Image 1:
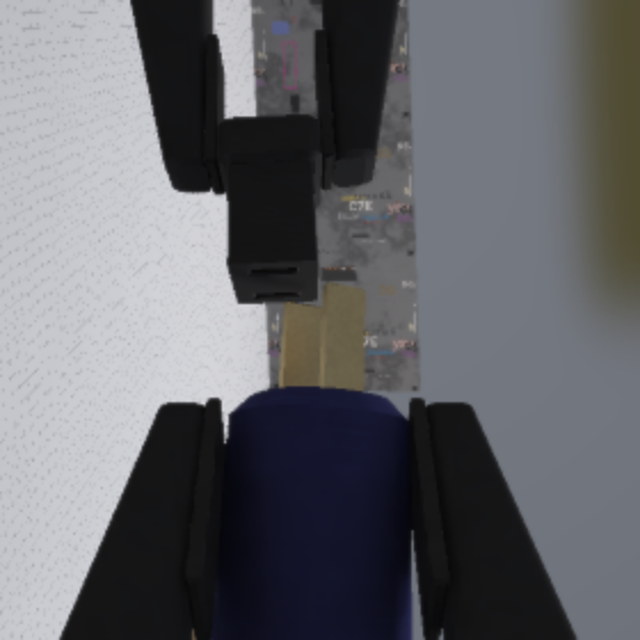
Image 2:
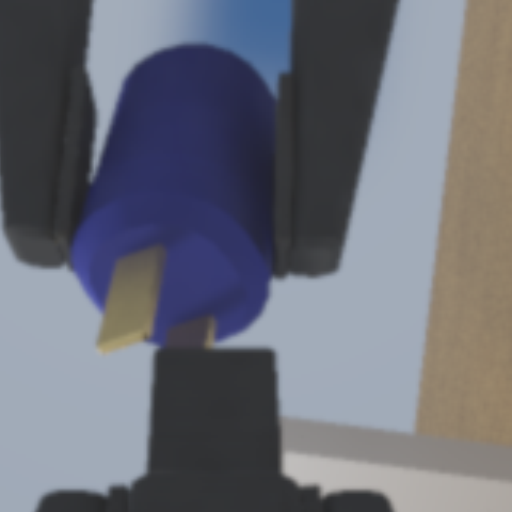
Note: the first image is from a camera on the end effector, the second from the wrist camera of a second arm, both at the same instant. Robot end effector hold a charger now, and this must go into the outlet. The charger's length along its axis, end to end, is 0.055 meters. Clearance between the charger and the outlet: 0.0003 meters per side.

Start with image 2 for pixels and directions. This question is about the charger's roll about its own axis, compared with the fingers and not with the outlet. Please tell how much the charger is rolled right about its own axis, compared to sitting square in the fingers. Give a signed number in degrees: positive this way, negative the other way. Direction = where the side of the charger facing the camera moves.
-29

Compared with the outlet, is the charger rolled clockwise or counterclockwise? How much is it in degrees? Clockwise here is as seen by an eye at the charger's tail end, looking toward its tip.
clockwise, 29°

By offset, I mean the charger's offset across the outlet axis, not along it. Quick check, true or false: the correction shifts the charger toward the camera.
False

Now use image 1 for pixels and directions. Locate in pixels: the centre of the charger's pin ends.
[323, 295]

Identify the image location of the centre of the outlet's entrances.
[275, 284]

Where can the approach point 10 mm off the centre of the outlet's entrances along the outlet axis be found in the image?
[277, 349]

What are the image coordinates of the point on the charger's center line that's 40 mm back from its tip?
[310, 603]

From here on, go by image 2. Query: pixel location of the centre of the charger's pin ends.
[150, 382]

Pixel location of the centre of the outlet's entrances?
[214, 414]

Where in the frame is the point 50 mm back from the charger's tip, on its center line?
[198, 126]

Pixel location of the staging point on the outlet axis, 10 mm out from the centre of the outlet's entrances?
[214, 347]

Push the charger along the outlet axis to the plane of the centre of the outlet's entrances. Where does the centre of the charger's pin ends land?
[149, 401]

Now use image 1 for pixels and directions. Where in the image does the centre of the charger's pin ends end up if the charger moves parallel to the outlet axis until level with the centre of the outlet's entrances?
[322, 277]

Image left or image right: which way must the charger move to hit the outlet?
Image left

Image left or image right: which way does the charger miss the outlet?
Image right
